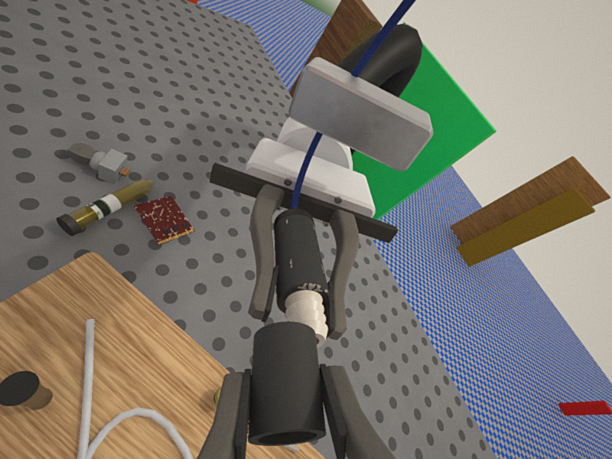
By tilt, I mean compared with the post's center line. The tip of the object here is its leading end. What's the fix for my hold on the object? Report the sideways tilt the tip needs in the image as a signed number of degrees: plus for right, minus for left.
-2°

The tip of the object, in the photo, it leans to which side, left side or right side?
right

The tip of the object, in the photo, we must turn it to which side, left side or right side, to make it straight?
left

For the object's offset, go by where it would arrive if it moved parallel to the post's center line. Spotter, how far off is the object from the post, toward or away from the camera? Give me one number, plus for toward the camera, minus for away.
+8.6 mm

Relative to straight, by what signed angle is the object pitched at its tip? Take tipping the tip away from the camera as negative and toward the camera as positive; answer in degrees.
+5°

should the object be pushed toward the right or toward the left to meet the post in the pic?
toward the right

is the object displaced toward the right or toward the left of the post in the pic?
toward the left
